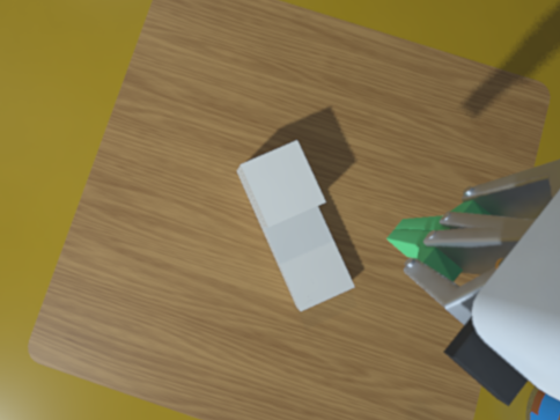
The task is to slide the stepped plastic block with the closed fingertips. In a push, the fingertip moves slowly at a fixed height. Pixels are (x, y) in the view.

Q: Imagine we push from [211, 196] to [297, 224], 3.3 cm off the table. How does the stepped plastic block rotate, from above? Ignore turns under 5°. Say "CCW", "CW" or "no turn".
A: CCW
